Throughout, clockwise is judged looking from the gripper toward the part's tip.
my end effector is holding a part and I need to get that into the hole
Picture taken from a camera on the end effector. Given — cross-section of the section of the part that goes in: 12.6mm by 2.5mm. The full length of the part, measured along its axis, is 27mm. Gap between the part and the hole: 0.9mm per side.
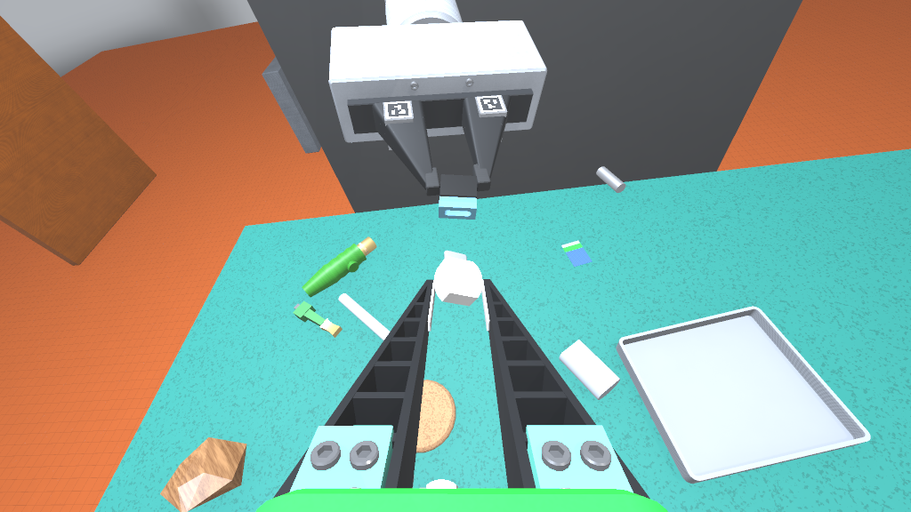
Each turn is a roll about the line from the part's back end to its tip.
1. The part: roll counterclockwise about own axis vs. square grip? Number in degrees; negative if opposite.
-27

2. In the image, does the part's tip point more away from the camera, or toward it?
Away

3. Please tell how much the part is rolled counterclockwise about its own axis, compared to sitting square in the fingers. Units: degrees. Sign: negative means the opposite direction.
-27
